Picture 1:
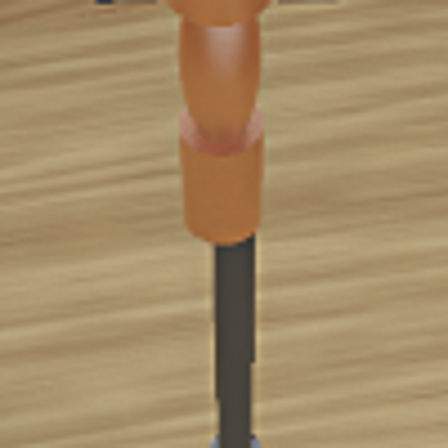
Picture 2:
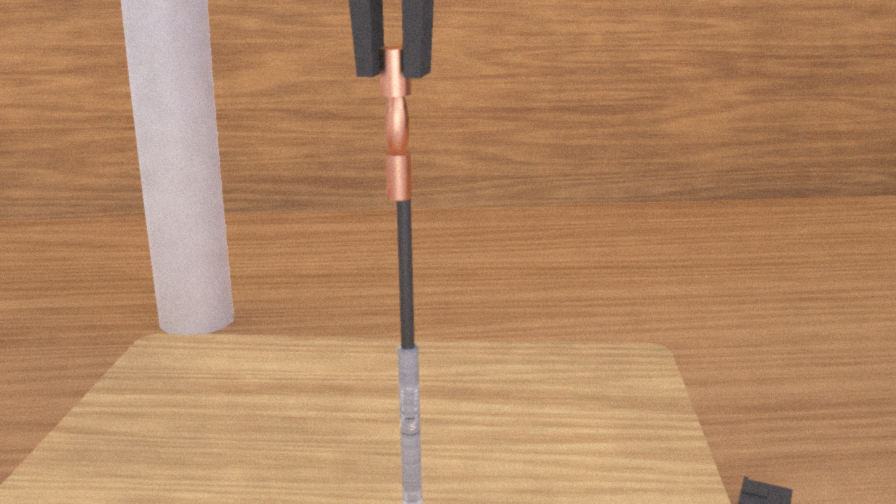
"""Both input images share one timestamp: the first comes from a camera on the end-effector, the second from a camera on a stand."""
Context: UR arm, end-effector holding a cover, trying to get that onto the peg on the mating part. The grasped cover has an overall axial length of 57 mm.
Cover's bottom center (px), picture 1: (222, 214)
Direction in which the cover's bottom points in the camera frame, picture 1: [0.00, 0.42, 0.91]
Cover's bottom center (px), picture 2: (399, 197)
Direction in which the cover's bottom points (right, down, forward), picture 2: [0.01, 0.94, 0.34]
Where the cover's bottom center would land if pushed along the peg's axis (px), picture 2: (399, 199)
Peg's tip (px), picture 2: (403, 199)
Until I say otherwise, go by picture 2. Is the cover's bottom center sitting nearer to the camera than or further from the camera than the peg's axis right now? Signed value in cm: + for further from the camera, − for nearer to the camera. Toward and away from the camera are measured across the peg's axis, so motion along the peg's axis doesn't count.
-0.1
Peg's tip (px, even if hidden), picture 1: (233, 209)
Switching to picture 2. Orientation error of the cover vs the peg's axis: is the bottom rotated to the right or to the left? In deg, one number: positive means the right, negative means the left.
0
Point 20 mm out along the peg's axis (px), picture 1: (232, 106)
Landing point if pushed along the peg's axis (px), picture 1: (222, 218)
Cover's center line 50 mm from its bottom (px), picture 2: (395, 66)
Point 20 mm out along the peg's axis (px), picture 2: (402, 148)
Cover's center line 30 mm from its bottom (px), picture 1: (219, 51)
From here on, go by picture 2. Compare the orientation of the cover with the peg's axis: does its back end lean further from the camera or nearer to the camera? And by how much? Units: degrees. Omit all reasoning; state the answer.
0°
